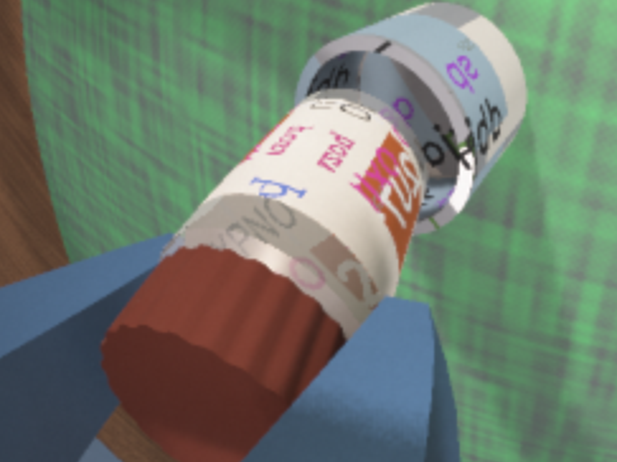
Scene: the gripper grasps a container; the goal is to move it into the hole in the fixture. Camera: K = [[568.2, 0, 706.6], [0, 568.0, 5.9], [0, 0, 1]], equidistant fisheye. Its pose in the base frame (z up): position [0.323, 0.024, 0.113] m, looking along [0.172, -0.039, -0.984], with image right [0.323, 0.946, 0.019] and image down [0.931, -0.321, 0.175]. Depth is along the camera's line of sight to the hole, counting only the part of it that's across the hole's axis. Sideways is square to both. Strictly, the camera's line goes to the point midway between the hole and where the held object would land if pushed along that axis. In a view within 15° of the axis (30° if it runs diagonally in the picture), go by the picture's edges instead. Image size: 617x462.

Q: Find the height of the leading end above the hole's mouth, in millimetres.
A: 7.2 mm
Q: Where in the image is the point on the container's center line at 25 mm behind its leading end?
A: (305, 243)
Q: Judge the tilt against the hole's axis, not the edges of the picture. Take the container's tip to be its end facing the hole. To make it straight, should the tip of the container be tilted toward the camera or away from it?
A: The tip should be tilted 11.5° toward the camera.
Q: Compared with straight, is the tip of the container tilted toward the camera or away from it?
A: The tip is tilted 11.5° away from the camera.
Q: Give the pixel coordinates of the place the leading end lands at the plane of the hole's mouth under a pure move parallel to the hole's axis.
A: (376, 142)
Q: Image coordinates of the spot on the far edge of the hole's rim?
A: (328, 180)
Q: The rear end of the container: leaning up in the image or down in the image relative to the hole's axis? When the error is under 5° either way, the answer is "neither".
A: Down
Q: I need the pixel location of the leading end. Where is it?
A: (355, 158)
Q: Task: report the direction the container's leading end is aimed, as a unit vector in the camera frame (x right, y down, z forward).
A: [-0.28, -0.20, 0.94]
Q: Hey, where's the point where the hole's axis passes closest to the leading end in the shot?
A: (355, 158)
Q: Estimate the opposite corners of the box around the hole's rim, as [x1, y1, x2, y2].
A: [305, 51, 459, 223]
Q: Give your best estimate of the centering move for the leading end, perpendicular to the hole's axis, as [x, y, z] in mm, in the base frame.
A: [-0.1, 0.1, 0.0]
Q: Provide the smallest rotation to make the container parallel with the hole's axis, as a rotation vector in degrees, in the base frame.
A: [14, -6, 0]
